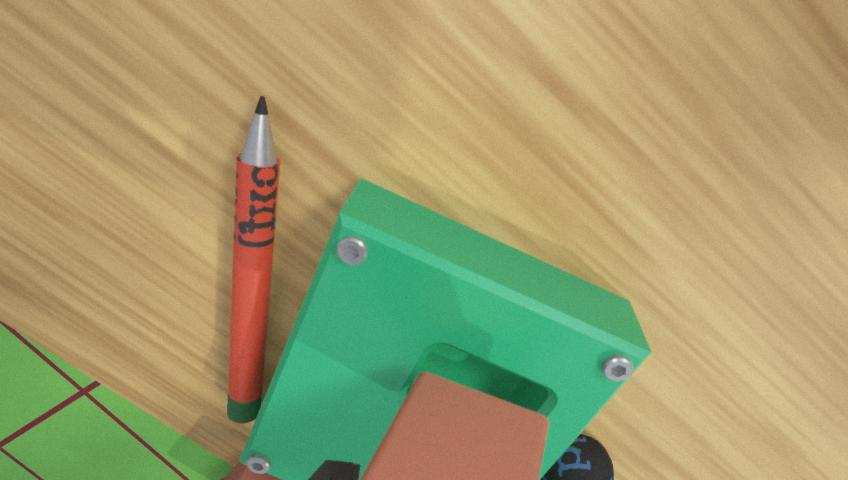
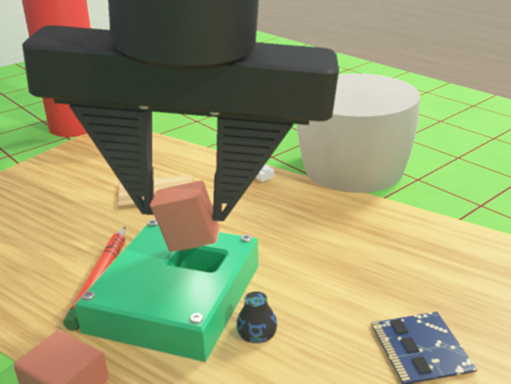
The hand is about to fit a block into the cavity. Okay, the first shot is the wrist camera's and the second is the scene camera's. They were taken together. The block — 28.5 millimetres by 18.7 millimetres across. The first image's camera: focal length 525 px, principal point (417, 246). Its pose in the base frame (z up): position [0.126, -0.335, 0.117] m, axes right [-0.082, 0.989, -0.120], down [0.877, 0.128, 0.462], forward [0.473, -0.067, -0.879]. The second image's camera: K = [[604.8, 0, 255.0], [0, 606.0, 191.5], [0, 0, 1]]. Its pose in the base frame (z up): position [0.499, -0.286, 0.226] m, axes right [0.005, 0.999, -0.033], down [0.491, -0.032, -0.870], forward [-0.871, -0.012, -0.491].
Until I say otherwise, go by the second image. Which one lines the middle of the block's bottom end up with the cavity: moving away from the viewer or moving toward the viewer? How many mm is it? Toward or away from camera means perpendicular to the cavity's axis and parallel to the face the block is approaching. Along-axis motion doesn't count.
Toward, 3.2 mm
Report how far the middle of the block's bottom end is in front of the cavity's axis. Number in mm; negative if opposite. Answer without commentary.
-3.2
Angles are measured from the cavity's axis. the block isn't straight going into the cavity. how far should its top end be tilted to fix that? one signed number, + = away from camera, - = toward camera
-3°
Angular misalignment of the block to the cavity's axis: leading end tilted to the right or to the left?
Right
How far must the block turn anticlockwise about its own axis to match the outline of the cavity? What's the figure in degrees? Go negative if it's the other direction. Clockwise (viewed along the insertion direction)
-15
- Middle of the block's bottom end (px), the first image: (474, 424)
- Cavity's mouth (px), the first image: (475, 400)
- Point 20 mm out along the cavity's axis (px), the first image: (473, 471)
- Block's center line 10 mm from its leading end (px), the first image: (461, 459)
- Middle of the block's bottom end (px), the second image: (194, 238)
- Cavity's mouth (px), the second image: (196, 257)
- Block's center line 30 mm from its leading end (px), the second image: (177, 194)
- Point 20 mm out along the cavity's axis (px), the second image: (193, 227)
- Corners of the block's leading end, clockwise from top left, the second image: (173, 234), (220, 224), (216, 243), (168, 252)
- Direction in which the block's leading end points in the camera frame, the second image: [0.26, 0.85, 0.46]
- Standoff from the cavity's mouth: 10.6 mm
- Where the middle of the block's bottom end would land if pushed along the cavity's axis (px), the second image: (196, 253)
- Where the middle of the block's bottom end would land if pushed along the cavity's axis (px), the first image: (475, 389)
